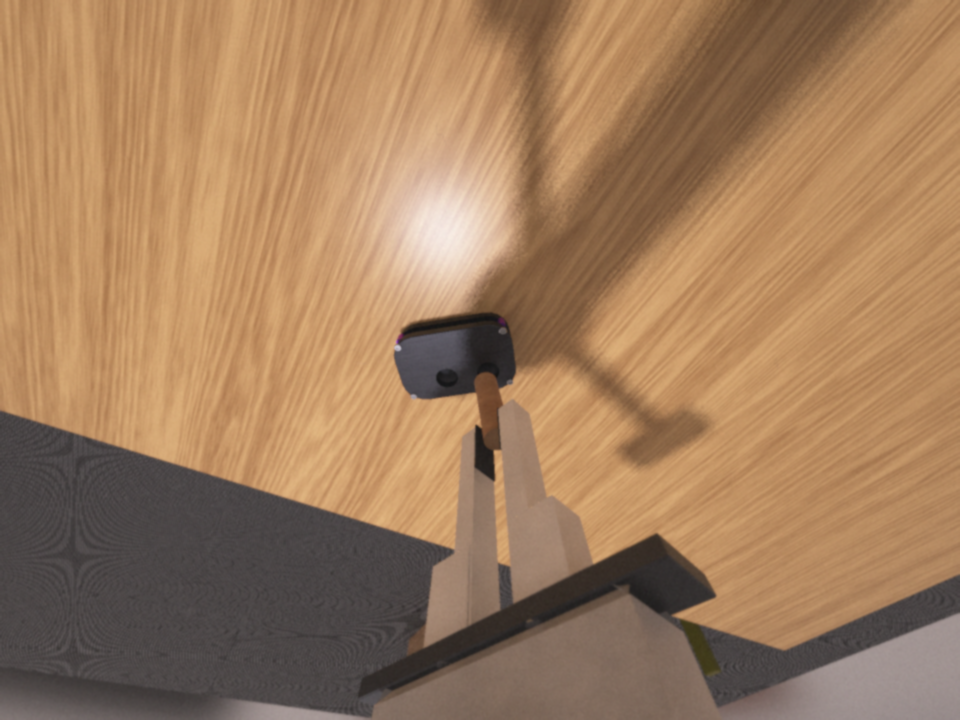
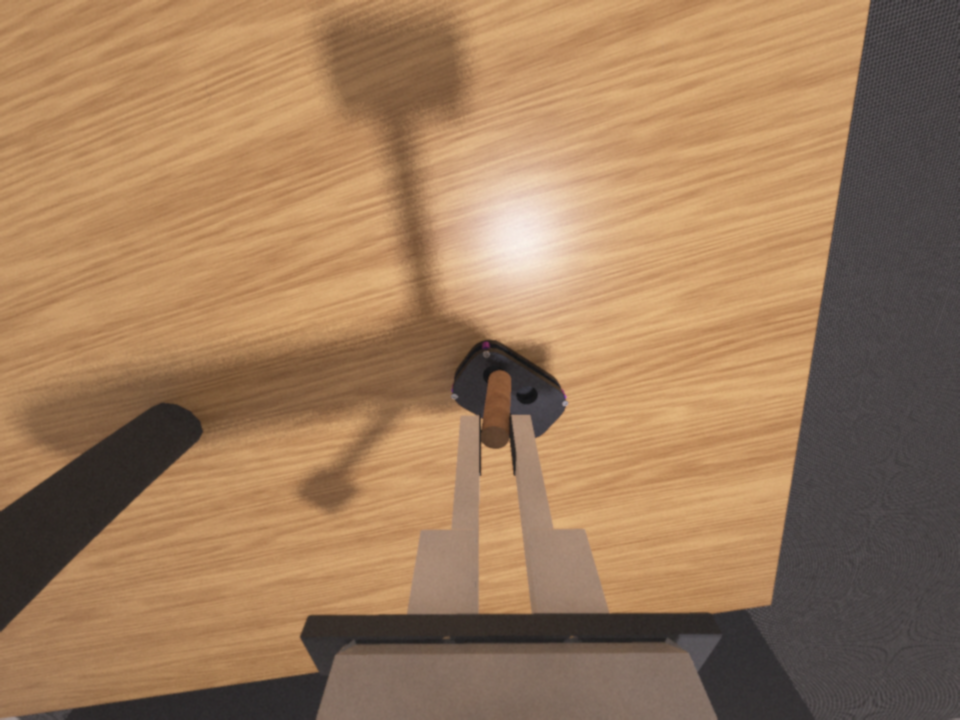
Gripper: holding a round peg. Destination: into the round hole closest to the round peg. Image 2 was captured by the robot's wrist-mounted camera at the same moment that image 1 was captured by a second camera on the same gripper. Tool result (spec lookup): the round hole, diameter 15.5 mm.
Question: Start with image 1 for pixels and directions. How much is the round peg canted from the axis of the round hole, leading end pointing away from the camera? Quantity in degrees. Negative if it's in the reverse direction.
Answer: 4
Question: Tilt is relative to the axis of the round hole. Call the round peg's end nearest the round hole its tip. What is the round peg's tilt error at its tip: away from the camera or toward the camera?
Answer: The tip is off by 4° away from the camera.
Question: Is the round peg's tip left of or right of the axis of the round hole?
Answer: left
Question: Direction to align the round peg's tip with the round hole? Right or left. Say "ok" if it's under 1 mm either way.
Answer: right
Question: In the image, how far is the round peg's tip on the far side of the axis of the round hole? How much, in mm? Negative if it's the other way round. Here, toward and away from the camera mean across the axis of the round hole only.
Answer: 2.9
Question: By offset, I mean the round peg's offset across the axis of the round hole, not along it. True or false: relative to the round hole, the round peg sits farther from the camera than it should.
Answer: True
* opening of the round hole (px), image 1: [488, 371]
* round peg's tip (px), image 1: [485, 382]
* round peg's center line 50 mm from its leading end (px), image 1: [495, 428]
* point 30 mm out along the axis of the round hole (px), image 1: [490, 398]
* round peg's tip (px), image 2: [499, 380]
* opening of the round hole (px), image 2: [493, 375]
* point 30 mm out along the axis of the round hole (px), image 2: [495, 399]
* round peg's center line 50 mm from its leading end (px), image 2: [495, 426]
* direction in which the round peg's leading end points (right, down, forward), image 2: [0.10, -0.45, 0.89]
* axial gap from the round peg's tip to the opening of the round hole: 8.0 mm
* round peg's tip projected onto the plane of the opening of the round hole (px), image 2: [499, 374]
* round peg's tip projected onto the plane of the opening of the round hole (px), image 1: [485, 375]
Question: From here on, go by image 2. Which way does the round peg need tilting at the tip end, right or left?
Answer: Left
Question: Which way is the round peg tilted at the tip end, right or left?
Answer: Right
